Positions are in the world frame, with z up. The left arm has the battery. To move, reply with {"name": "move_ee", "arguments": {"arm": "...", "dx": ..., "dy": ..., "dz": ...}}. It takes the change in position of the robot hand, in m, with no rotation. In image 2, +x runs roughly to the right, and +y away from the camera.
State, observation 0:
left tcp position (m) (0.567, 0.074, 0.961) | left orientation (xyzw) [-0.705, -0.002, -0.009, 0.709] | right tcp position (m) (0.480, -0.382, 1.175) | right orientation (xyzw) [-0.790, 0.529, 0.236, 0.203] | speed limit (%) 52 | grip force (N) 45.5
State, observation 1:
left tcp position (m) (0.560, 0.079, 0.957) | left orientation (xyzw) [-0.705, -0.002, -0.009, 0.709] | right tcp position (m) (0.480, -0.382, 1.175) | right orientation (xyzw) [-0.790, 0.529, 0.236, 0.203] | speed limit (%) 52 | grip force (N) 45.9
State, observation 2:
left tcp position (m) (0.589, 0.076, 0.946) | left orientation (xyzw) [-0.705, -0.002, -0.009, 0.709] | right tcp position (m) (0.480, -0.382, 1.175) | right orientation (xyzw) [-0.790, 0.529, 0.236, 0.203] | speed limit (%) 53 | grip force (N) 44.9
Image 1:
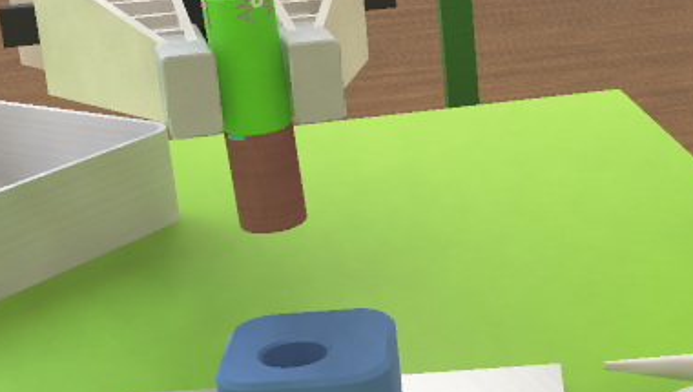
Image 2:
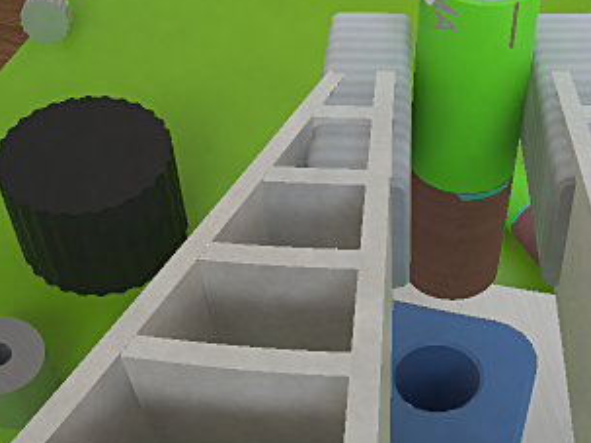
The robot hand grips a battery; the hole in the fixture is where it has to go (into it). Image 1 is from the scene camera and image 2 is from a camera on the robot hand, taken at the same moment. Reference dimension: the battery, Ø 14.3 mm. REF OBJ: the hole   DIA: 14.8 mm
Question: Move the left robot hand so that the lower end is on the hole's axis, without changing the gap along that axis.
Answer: {"name": "move_ee", "arguments": {"arm": "left", "dx": -0.001, "dy": 0.000, "dz": 0.000}}
